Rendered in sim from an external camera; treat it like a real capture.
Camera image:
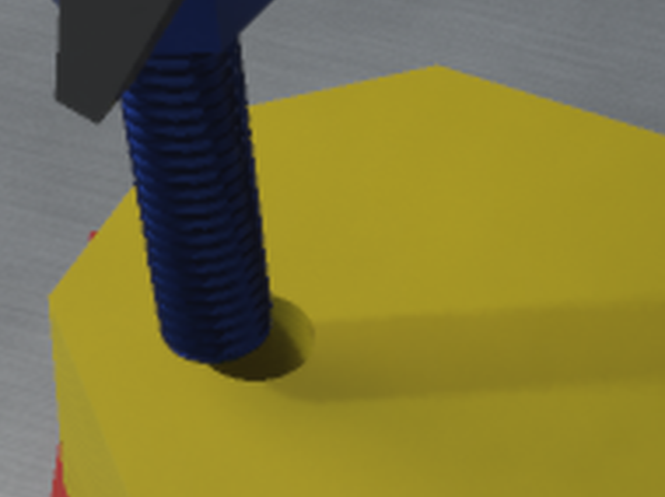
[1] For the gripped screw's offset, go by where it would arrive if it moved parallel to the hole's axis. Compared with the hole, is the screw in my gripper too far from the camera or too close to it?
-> It's too close to the camera.
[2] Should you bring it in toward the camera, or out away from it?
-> Out away from it
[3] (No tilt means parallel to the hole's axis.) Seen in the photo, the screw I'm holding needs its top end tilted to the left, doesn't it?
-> No
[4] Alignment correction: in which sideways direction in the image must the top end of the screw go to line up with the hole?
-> Right
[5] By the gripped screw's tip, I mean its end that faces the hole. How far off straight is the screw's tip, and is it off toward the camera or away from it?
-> 2°, toward the camera
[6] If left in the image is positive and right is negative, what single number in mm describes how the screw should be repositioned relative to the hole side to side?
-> -3.9 mm
